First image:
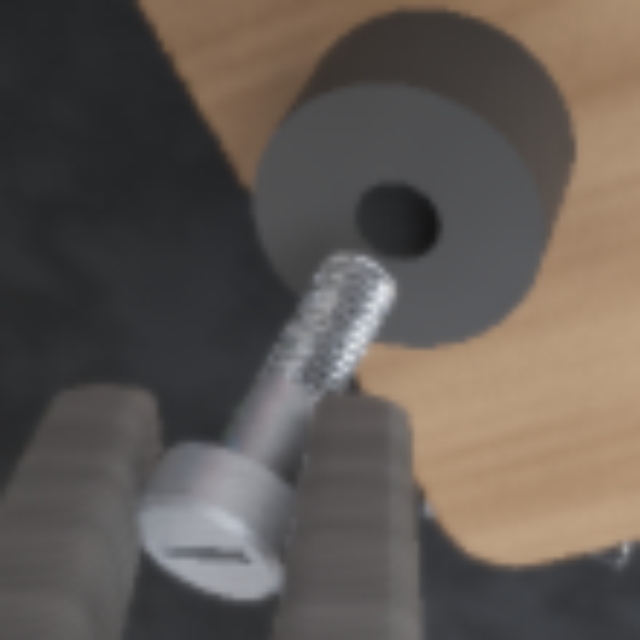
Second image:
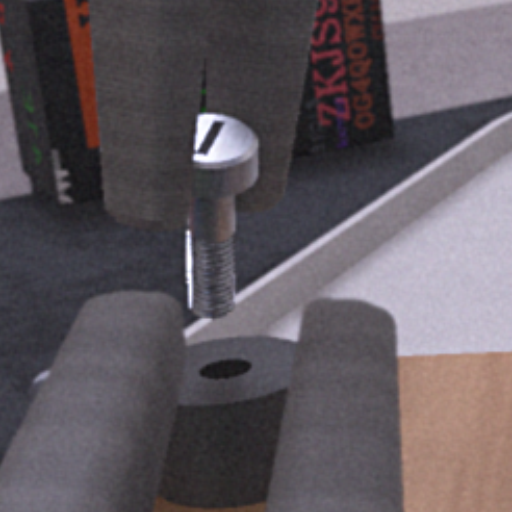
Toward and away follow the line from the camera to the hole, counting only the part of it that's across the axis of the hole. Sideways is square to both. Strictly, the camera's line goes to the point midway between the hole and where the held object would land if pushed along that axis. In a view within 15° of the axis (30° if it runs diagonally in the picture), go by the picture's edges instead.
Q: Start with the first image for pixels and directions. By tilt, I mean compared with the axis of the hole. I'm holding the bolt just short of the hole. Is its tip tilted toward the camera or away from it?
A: Toward the camera.
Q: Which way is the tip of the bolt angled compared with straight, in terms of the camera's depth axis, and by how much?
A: Toward the camera, 21°
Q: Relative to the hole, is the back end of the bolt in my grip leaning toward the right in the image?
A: No
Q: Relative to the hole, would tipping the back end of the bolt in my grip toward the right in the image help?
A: Yes
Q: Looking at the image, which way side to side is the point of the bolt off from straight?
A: Right
